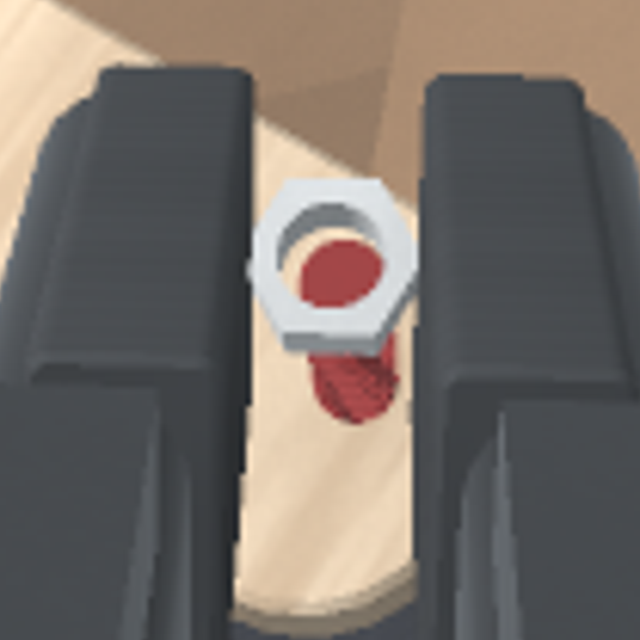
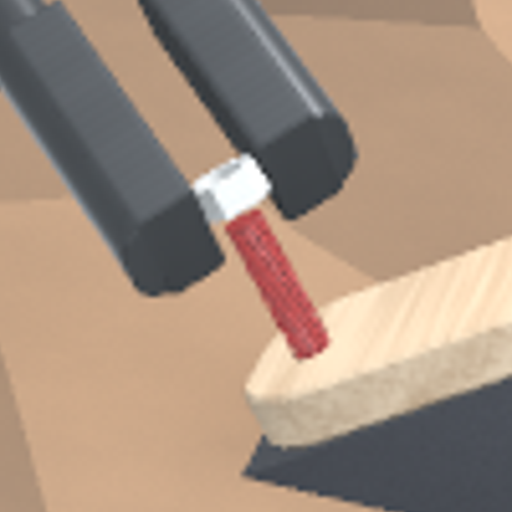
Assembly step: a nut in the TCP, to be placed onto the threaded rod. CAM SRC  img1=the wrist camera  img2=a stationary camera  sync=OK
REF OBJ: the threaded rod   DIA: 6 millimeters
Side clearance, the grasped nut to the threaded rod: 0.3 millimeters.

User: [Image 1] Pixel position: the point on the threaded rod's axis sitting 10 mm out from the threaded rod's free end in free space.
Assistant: [338, 226]
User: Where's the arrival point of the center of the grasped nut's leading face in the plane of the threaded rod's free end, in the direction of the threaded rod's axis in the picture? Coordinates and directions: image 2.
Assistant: [245, 217]
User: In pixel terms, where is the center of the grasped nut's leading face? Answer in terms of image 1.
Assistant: [334, 279]
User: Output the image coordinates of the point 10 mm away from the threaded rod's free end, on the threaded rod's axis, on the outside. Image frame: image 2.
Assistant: [210, 159]
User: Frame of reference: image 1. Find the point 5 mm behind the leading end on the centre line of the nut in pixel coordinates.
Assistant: [331, 255]
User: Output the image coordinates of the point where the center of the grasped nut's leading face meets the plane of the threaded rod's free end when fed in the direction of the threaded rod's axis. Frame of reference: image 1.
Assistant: [335, 289]
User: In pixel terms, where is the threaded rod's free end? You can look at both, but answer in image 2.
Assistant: [243, 220]
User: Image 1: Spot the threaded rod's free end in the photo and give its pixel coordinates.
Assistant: [344, 282]
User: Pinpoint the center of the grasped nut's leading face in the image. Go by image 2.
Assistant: [239, 205]
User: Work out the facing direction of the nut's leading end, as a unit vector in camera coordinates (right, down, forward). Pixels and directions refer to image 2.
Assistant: [0.49, 0.86, 0.14]
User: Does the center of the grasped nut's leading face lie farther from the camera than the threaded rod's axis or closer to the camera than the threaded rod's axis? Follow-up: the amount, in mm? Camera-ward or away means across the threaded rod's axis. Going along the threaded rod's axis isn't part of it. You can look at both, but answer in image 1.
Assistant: 0.4 mm closer
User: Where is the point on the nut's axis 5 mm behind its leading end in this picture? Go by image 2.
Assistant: [222, 174]
